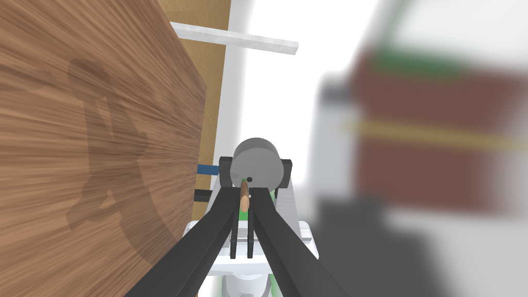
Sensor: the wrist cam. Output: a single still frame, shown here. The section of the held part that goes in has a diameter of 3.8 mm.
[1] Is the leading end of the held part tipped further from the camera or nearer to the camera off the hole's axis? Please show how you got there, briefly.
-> If it were straight, the held part would be seen about 31° from end-on
It's seen about 14° from end-on
Its tail end leans 31 - 14 = 17° nearer to the camera, so its leading end points further from the camera
Final answer: further

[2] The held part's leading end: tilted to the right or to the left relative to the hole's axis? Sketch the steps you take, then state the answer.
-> Leading end at [244, 181]
30 mm back along its center line: [244, 195]
If it were straight, that would be at [242, 210]
The difference has a component of 1.8 px to the right
At about 1.95 px/mm, that's 1.8 / 1.95 = 0.9 mm
Its tail end leans asin(0.9 / 30) = 2° that way, so its leading end points to the left
Final answer: left

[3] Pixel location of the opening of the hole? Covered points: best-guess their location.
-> [249, 179]

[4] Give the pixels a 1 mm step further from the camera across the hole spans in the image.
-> 1.2

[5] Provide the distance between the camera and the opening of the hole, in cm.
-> 12.5 cm

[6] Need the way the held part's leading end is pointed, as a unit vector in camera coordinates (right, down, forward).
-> [-0.14, -0.07, 0.99]

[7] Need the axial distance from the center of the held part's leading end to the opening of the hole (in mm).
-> 3.3 mm

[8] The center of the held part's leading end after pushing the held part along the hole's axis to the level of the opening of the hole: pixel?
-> [244, 178]
